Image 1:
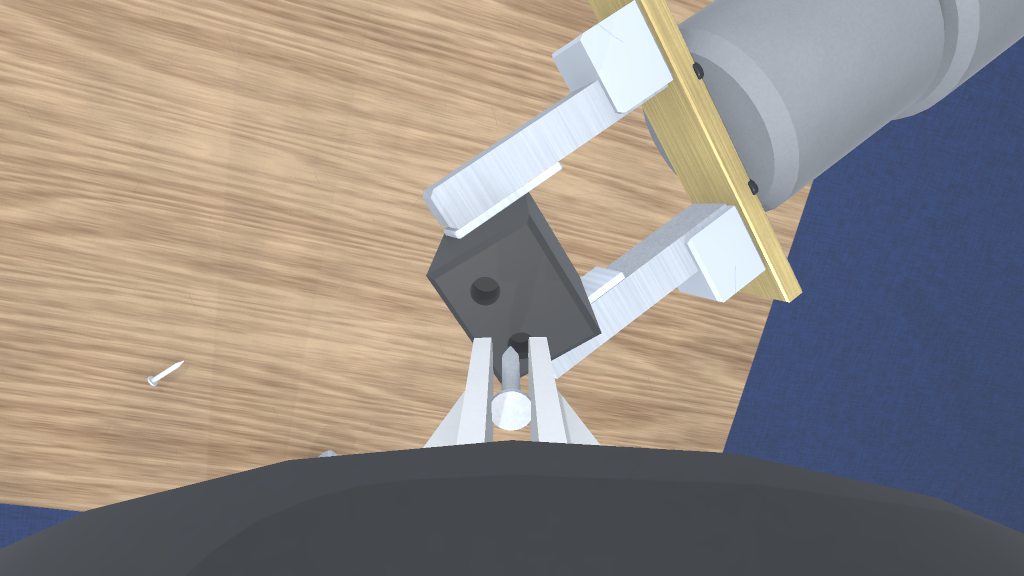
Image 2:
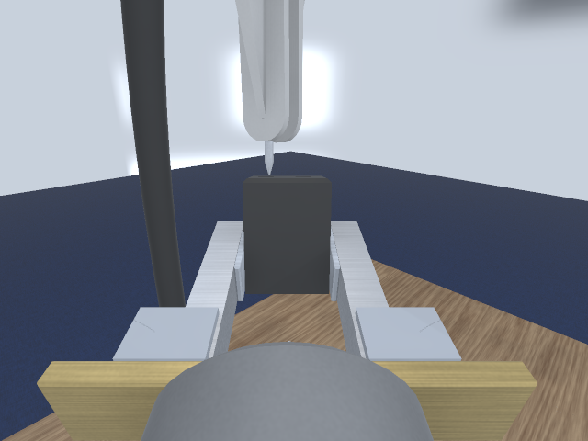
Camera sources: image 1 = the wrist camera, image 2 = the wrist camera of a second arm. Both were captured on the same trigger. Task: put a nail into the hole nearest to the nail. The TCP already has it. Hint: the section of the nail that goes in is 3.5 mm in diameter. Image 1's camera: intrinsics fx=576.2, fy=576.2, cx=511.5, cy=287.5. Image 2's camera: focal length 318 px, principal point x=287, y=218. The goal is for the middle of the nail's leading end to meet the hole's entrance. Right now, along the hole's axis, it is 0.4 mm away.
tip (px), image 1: x=510, y=347
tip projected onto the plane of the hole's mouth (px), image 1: x=510, y=346
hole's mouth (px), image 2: x=266, y=176
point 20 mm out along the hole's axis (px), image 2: x=265, y=124
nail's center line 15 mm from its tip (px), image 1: x=510, y=380
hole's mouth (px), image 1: x=521, y=345
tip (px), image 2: x=269, y=175
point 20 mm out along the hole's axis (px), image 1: x=524, y=391
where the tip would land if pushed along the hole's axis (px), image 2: x=269, y=176
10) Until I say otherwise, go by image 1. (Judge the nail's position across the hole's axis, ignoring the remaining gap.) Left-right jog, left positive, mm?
-2.4 mm
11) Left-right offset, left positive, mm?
2.4 mm
